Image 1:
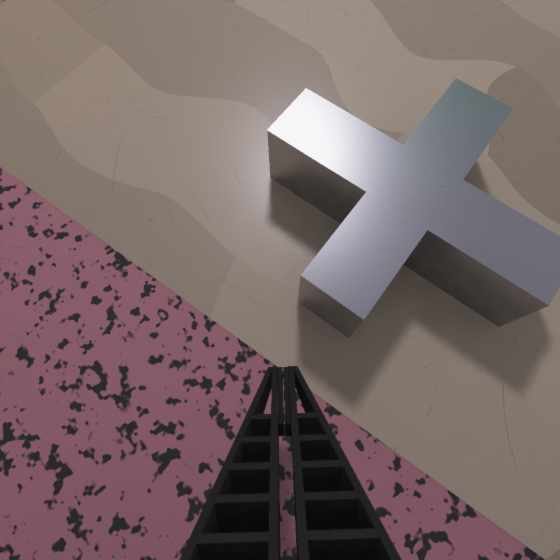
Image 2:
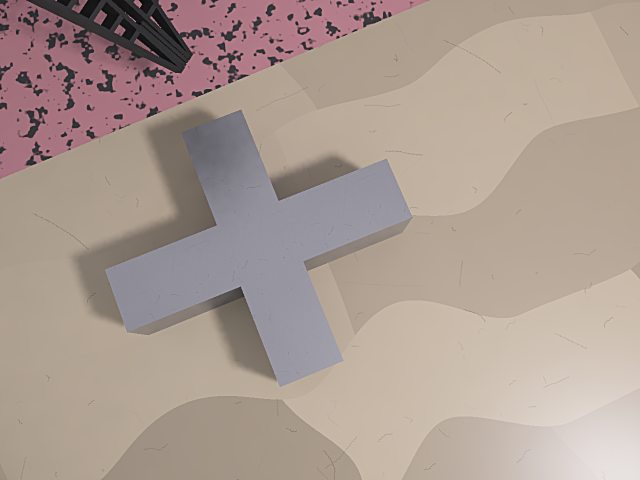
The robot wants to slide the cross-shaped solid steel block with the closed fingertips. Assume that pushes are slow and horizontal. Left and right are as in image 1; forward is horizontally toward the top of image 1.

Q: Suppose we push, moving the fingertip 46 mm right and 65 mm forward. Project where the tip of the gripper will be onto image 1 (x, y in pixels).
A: (408, 189)

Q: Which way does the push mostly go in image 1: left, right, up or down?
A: up

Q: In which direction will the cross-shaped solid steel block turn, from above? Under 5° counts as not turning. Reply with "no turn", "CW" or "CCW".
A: no turn

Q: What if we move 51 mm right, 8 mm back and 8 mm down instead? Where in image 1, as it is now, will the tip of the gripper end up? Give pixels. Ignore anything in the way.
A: (443, 402)

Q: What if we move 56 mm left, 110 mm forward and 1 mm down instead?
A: (145, 94)
